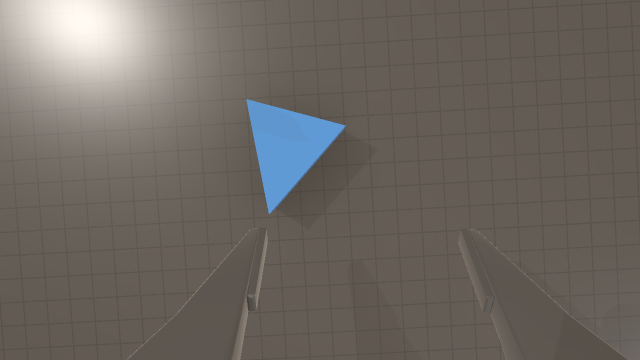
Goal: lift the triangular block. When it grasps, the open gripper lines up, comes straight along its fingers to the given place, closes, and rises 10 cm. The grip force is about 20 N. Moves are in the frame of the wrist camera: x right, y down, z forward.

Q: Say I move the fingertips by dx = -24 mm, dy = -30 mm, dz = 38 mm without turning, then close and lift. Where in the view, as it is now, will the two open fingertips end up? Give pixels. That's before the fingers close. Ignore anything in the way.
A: (210, 137) and (358, 137)

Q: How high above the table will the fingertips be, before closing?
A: 10 mm

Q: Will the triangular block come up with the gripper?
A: Yes
